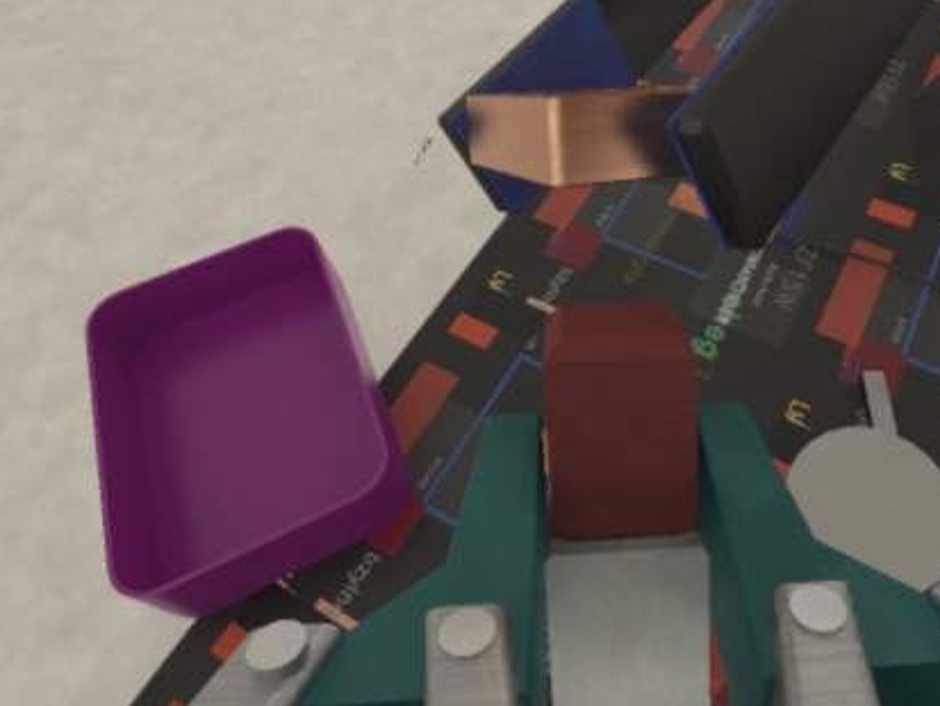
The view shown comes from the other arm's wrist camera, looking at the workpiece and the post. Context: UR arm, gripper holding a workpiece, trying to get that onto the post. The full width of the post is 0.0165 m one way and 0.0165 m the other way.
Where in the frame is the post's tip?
(614, 318)
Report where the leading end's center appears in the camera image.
(618, 164)
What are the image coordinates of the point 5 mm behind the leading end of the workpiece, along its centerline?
(617, 121)
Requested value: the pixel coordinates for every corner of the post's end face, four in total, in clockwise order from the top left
(561, 305), (661, 300), (674, 332), (560, 338)
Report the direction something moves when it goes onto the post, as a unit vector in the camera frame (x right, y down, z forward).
[0.03, 0.97, 0.22]
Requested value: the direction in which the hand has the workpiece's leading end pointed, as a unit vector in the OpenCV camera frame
[0.03, 0.97, 0.23]
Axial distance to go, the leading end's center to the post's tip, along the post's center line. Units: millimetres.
17.4 mm
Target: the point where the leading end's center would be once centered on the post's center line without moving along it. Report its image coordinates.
(609, 168)
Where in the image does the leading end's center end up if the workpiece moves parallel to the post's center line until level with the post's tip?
(623, 307)
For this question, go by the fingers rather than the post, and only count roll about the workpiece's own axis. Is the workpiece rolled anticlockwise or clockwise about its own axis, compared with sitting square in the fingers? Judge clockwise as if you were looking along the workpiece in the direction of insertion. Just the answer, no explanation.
Clockwise
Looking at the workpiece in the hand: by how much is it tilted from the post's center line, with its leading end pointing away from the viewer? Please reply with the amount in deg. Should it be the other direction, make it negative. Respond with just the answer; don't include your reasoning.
0
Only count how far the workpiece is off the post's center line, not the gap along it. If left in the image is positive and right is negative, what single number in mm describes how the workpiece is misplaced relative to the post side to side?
-1.1 mm
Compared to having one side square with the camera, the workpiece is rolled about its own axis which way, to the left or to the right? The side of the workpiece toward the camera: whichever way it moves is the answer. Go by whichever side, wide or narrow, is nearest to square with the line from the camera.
Right
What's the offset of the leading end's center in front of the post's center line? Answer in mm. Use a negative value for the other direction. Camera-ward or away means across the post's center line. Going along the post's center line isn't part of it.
-4.3
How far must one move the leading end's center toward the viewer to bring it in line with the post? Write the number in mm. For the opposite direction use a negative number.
+4.3
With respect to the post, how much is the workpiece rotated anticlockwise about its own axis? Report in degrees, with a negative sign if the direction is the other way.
+24
